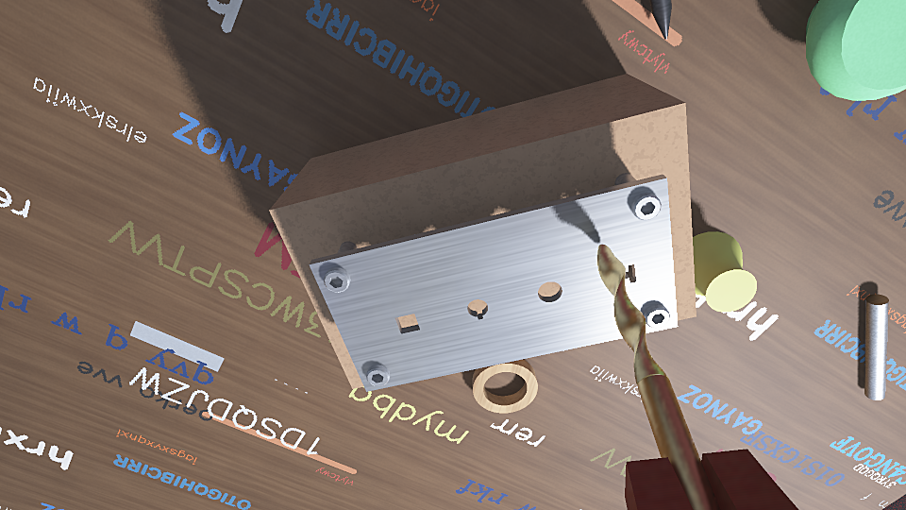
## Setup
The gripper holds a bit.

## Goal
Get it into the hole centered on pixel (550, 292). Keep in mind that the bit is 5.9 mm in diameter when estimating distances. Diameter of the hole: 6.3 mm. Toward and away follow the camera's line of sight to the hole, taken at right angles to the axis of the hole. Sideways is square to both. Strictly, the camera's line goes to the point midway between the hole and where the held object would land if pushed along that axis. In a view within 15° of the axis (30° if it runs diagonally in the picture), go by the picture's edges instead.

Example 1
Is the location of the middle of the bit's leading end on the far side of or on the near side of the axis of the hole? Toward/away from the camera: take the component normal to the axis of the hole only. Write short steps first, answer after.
Leading end at (605,251), hole at (550,292)
Gap along the axis ≈ 3.5 mm
Pushed straight in, it lands at (601,244)
Its miss has a component of 24.0 px to the near side
Scale that way ≈ 3.4 px/mm
Offset = 24.0 / 3.4 = 7.1 mm
Final answer: Near side
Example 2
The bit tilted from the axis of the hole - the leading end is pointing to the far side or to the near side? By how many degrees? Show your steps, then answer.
Leading end at (605,251)
50 mm back along its center line: (679,456)
If it were straight, that would be at (693,402)
The difference has a component of 57.4 px to the far side
At about 4.34 px/mm, that's 57.4 / 4.34 = 13.2 mm
Its rear end leans asin(13.2 / 50) = 15° that way, so its leading end points to the near side
Final answer: Near side, 15°
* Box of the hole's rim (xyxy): [537, 281, 562, 302]
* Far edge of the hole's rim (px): (554,301)
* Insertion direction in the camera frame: [-0.01, -0.47, 0.88]
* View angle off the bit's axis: 47°
